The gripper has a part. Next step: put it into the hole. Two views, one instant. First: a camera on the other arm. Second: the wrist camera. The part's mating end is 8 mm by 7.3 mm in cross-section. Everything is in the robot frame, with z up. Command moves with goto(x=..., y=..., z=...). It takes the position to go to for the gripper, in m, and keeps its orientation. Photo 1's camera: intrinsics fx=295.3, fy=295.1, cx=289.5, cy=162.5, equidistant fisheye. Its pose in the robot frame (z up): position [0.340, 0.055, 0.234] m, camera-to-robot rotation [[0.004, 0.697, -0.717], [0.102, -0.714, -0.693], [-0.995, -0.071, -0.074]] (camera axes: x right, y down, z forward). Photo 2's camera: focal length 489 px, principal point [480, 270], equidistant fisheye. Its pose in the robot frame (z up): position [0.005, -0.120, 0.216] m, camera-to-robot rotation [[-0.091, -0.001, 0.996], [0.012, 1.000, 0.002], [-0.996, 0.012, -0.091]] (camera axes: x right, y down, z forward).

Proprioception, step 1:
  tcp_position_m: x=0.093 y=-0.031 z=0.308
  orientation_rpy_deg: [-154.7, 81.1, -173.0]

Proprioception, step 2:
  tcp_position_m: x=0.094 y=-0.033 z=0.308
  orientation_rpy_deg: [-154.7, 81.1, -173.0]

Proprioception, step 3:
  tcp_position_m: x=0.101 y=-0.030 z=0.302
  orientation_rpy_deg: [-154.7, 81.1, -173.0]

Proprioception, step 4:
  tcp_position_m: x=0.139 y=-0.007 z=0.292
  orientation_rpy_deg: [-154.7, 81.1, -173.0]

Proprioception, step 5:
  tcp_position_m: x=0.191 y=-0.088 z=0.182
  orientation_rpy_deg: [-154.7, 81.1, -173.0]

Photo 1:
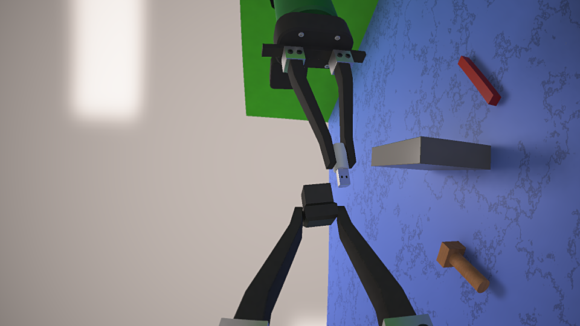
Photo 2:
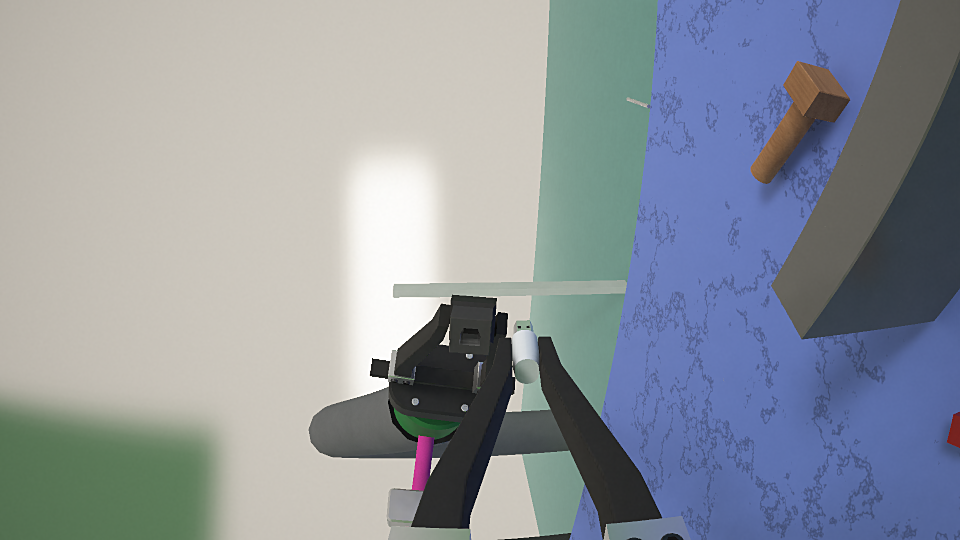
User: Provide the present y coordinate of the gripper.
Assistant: -0.088
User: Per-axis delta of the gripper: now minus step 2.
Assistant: x=0.097 y=-0.055 z=-0.126
